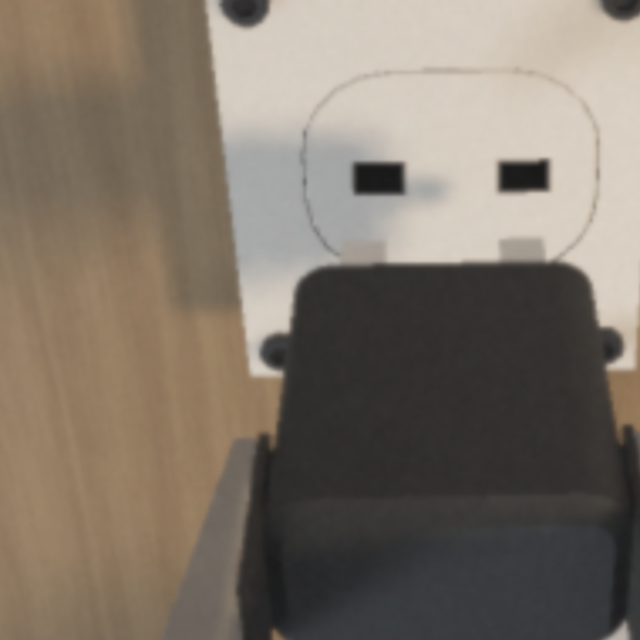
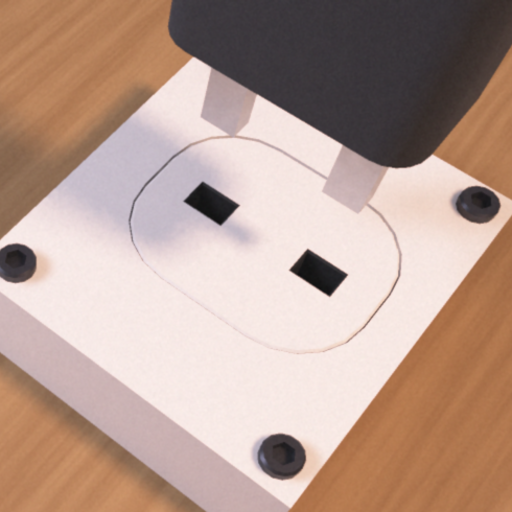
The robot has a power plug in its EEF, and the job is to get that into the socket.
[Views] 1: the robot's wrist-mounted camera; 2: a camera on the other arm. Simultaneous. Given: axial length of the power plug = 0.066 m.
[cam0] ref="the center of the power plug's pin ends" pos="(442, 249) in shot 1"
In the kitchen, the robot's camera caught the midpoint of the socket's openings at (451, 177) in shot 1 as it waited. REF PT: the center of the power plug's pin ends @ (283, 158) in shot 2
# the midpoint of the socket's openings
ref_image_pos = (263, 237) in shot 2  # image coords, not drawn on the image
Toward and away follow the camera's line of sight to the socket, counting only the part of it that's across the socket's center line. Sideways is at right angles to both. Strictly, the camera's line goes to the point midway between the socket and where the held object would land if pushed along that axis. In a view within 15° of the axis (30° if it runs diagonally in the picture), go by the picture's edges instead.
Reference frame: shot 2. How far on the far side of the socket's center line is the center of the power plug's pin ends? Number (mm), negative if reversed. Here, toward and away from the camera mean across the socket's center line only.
0.1
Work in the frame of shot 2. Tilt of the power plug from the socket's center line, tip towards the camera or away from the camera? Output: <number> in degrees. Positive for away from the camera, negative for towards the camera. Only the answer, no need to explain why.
0.0
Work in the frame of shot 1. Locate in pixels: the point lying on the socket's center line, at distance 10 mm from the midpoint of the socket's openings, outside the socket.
(452, 212)
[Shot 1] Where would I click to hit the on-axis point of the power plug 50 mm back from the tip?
(447, 490)
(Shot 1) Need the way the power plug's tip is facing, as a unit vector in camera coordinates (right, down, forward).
[-0.02, -0.58, 0.81]
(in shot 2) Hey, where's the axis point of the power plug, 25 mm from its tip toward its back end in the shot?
(332, 25)
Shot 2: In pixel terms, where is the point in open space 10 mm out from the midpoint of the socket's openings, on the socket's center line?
(278, 200)
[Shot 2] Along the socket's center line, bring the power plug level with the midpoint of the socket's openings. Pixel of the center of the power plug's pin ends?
(255, 233)
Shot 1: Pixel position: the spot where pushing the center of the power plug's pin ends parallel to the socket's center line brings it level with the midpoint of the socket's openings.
(441, 180)
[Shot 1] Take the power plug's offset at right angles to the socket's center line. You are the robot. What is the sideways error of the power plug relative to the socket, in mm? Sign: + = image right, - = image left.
-1.5 mm
